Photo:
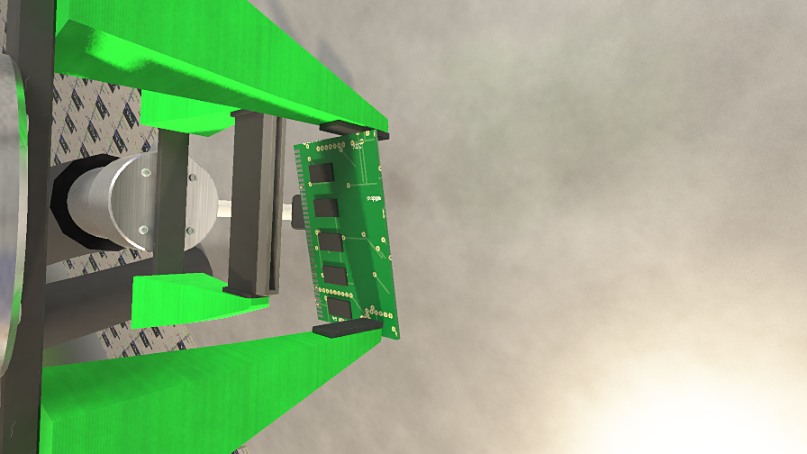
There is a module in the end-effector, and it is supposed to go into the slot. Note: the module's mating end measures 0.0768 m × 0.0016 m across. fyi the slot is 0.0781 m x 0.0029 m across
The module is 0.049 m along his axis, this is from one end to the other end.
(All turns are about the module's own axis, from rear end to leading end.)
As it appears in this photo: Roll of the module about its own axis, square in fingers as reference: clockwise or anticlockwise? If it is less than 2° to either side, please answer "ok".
Anticlockwise
